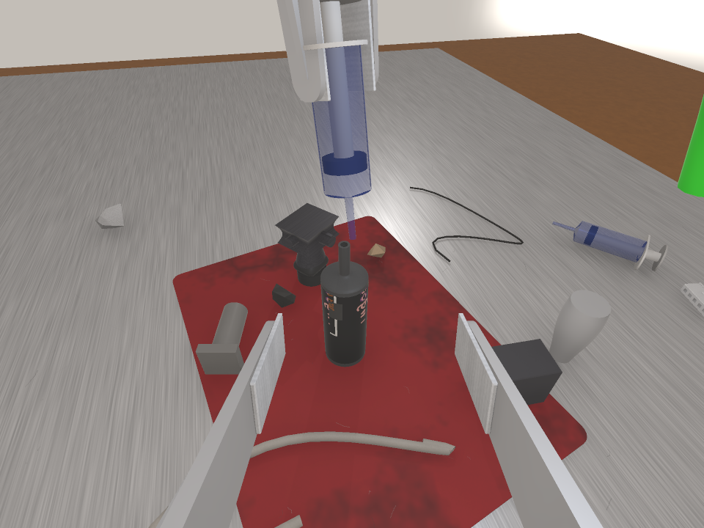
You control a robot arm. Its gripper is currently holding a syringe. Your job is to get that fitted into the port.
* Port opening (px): (344, 244)
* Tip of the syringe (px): (352, 238)
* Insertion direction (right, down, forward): [-0.02, 0.75, 0.66]
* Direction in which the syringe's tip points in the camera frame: [0.09, 0.88, 0.47]
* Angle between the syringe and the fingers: 0 degrees
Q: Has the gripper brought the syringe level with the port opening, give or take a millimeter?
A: No
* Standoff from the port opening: 28.8 mm
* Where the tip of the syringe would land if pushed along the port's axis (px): (352, 280)
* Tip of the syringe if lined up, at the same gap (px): (343, 203)
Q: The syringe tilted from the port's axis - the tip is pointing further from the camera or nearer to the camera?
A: Nearer
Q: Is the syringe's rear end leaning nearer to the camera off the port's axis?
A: No
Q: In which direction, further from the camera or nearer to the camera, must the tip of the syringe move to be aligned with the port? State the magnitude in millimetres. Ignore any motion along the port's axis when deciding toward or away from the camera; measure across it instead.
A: 30.6 mm further
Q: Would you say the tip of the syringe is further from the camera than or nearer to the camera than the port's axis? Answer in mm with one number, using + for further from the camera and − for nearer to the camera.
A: -30.6
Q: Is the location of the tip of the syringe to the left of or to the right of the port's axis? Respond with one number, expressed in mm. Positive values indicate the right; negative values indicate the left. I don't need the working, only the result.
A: 4.7
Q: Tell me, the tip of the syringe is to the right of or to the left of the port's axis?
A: Right
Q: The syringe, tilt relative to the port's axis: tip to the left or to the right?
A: Right
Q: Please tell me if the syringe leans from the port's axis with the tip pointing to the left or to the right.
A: Right
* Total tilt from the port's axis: 14 degrees
